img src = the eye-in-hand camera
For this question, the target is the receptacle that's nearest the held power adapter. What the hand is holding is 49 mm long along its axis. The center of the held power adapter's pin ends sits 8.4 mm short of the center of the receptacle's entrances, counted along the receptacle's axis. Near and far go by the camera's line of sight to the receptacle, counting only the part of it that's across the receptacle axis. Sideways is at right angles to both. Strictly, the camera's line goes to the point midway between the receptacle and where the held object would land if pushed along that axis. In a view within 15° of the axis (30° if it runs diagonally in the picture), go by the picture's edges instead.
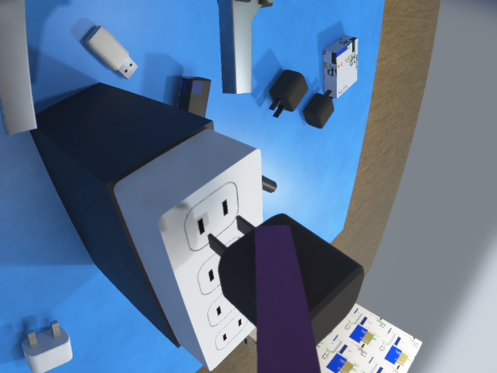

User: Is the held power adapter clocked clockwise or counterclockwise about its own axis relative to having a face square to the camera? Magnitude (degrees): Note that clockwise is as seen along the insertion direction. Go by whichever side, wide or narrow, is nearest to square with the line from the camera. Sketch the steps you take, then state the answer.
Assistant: Across its tip, its midline runs from (207, 240) to (239, 220)
Square to the camera, that would run from (211, 246) to (236, 215)
So it's rolled about 28° clockwise
=> 28° clockwise
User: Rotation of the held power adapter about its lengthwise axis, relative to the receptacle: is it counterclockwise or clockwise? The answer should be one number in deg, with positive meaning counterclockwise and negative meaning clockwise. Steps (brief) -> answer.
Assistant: Across its tip, its midline runs from (207, 240) to (239, 220)
Matched to the receptacle, that would run from (207, 240) to (239, 220)
So it's rolled about 0°
=> 0
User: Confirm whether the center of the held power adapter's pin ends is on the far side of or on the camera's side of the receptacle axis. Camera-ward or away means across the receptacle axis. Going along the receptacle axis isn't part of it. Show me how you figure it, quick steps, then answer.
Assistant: Tip at (223, 230), receptacle at (213, 217)
Gap along the axis ≈ 8.4 mm
Pushed straight in, it lands at (207, 220)
Its miss has a component of 3.5 px towards the camera
Scale that way ≈ 1.55 px/mm
Offset = 3.5 / 1.55 = 2.3 mm
=> camera's side
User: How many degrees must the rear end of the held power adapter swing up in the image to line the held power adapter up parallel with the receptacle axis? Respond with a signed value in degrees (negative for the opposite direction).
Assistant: 6
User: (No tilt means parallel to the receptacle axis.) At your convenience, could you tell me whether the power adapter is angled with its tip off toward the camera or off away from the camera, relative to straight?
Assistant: Away
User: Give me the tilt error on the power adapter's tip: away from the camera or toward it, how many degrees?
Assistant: Away from the camera, 5°
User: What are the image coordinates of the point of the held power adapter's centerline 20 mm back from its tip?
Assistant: (262, 262)
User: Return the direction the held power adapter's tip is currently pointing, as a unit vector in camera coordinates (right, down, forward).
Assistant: [-0.64, -0.48, 0.60]
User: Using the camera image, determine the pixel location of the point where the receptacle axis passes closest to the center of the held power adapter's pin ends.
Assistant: (230, 227)
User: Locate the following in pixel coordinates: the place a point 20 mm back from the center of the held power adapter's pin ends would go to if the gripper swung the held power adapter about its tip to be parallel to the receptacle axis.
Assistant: (268, 258)
